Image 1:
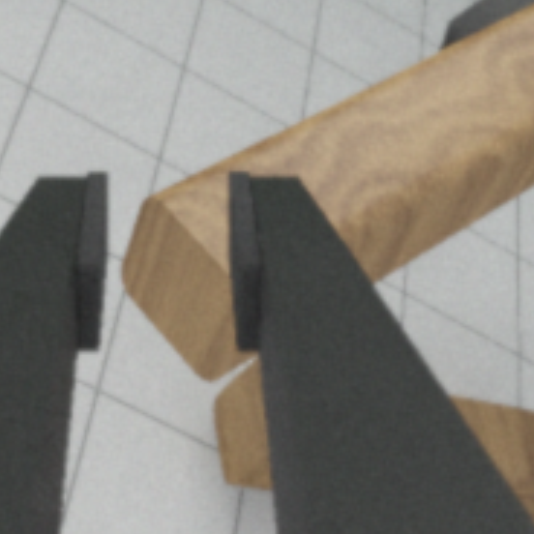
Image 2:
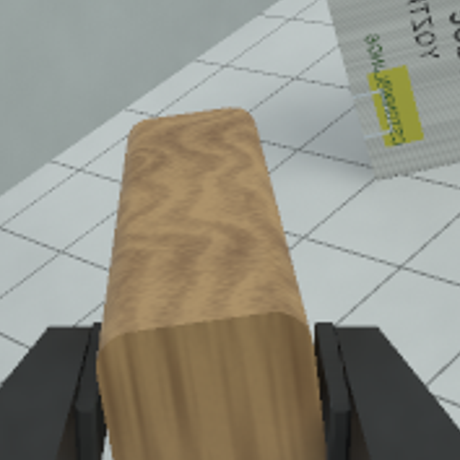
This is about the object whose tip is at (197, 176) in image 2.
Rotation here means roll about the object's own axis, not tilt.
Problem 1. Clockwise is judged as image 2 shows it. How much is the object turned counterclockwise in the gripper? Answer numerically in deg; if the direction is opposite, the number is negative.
8
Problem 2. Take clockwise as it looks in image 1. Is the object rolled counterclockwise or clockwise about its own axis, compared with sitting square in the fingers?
clockwise
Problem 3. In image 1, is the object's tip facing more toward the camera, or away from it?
toward
